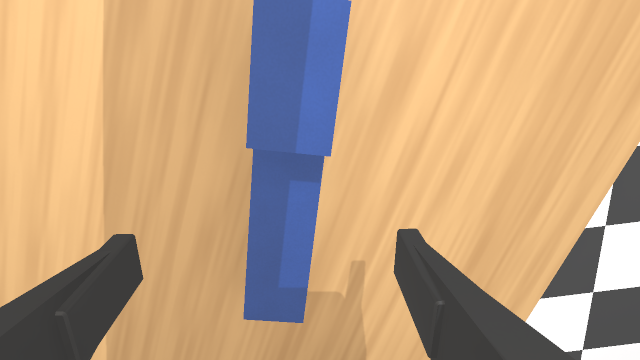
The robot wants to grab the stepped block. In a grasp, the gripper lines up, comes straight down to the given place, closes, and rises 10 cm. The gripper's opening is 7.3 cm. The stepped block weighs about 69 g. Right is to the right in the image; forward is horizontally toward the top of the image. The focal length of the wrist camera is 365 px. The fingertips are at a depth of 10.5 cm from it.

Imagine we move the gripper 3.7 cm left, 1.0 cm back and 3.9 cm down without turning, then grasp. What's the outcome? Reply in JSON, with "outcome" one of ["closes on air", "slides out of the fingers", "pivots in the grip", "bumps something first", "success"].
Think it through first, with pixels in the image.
Open fingertips: (90, 226) and (278, 223)
Their height above the table: 1.2 cm
Way in: a finger hits the stepped block at (292, 246).
Answer: {"outcome": "bumps something first"}
